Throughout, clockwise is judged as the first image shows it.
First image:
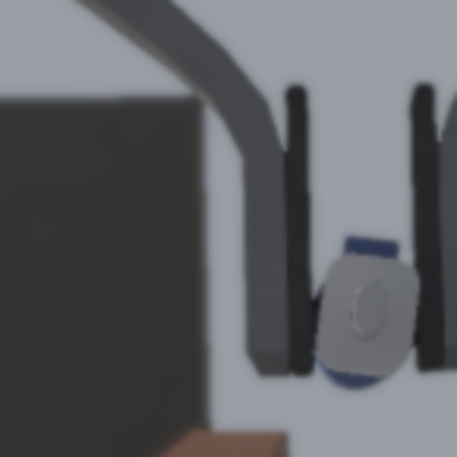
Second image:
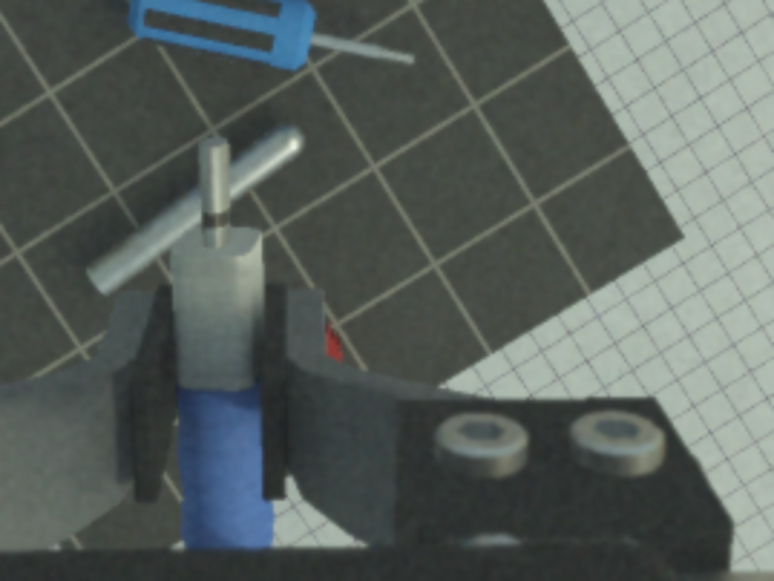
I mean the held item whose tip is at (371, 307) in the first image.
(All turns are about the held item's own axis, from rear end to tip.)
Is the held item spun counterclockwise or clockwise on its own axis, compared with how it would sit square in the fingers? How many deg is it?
clockwise, 9°
